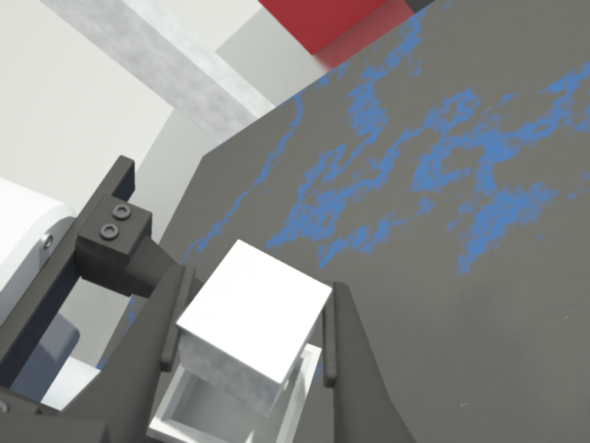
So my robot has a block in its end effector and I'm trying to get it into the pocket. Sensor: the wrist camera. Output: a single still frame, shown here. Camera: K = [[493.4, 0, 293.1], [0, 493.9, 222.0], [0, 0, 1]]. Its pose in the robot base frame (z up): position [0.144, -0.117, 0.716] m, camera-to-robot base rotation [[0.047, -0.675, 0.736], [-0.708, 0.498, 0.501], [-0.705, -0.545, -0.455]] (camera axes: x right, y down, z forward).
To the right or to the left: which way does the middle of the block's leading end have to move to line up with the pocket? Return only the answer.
Left

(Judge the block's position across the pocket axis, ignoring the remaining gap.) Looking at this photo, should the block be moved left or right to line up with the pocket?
It should be moved left.

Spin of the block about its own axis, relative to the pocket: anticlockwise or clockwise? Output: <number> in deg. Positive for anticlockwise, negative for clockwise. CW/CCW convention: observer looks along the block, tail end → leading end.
-9

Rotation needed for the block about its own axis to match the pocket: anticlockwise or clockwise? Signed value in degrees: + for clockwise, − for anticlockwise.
-9

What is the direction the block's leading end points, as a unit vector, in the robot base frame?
[0.20, 0.79, -0.58]

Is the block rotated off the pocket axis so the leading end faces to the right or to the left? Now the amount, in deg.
2° left

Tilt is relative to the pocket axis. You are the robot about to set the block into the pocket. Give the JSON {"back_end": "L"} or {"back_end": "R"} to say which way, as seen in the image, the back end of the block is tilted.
{"back_end": "R"}

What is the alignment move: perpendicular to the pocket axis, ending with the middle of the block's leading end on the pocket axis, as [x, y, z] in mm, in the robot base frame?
[-6.5, 1.9, 0.1]

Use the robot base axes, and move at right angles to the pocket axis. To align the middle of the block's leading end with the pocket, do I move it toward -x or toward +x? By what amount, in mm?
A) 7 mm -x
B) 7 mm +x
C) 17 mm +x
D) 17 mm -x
A

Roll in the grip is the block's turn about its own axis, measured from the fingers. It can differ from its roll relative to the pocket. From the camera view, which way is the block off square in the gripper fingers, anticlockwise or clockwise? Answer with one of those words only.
clockwise

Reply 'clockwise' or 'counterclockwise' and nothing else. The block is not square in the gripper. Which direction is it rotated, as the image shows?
clockwise

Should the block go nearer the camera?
Yes

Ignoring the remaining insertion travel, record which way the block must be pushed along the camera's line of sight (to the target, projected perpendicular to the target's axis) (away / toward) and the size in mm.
Toward, 7 mm

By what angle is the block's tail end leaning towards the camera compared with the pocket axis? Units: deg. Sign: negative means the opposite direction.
-1

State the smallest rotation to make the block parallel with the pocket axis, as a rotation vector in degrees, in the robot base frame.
[-2, 0, -1]

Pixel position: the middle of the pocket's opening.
(240, 385)

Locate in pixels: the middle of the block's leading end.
(249, 349)

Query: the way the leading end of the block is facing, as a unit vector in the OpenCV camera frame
[-0.14, 0.58, 0.80]

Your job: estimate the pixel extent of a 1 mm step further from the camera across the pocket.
3.5

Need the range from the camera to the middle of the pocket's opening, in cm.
15.0 cm

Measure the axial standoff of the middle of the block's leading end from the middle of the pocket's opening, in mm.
11

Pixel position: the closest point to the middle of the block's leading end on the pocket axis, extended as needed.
(241, 373)

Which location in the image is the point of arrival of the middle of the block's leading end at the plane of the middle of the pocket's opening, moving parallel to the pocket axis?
(247, 363)
